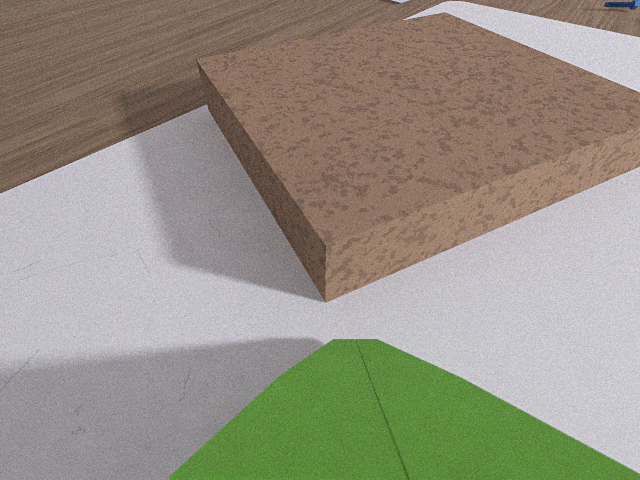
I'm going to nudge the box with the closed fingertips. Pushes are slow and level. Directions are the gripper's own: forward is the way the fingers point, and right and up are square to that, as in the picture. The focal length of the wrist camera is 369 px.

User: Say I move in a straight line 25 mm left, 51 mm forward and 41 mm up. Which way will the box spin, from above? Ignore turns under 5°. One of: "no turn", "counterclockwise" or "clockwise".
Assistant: clockwise
